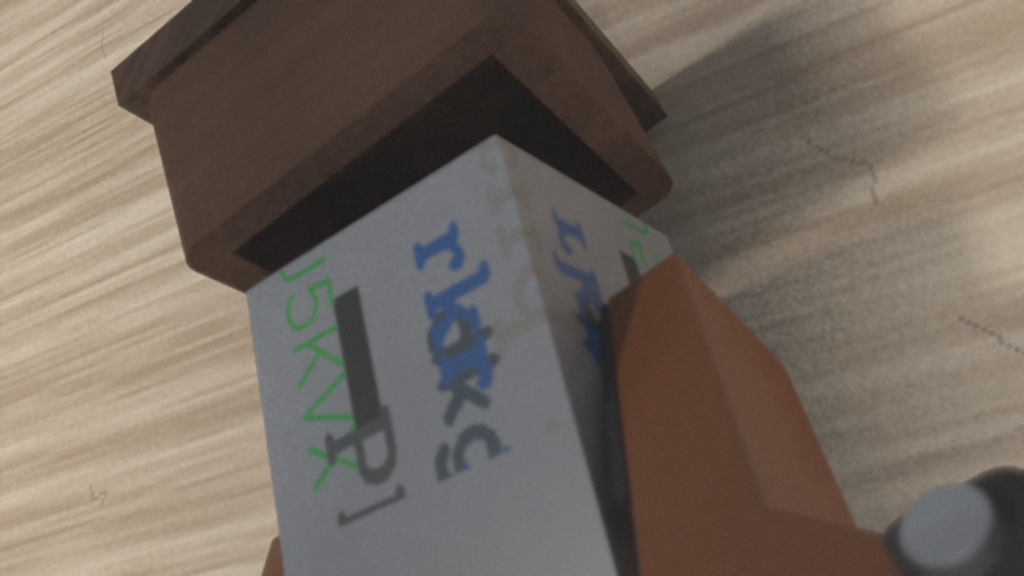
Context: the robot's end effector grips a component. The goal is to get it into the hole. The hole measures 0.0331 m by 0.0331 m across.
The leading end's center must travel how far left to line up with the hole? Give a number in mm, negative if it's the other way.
0.0
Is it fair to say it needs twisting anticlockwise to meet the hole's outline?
No
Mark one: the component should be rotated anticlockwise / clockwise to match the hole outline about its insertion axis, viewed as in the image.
clockwise
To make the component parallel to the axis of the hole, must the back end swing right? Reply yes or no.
yes
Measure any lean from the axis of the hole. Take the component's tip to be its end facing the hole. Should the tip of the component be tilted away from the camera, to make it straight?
Yes
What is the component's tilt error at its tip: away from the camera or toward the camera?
The tip is off by 6° toward the camera.
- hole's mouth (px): (450, 221)
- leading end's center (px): (465, 256)
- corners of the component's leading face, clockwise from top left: (256, 283), (492, 135), (655, 231), (445, 342)
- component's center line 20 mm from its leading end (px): (507, 432)
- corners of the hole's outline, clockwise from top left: (231, 253), (491, 53), (638, 193), (420, 343)
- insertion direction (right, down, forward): [-0.35, -0.78, 0.52]
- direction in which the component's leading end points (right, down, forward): [-0.23, -0.87, 0.43]
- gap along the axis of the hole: 4.8 mm
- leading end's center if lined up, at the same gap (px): (464, 255)
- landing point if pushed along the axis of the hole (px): (451, 222)
